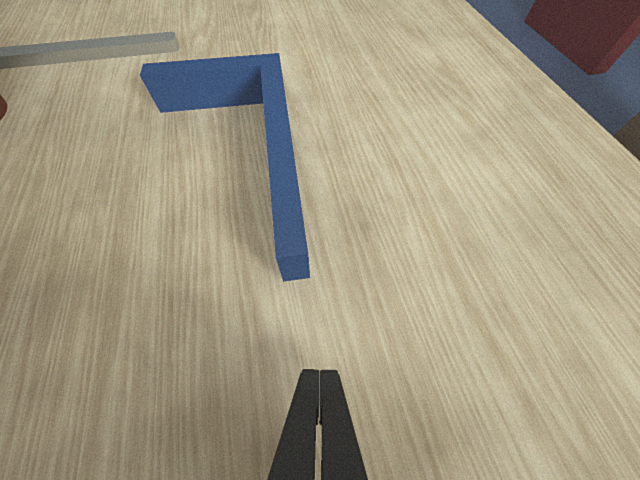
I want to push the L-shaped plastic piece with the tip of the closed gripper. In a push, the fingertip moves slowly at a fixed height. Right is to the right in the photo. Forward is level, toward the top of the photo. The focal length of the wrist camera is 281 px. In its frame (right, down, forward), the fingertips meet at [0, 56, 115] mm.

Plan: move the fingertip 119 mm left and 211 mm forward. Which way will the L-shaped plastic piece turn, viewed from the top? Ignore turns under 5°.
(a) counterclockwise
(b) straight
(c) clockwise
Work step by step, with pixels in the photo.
The push goes from [319, 377] to [166, 75].
In the photo, it goes mostly up.
The center of mass is at [254, 125].
The push's line passes left of the center of mass.
Pushing up, left of the center of mass, turns it clockwise.
Answer: c
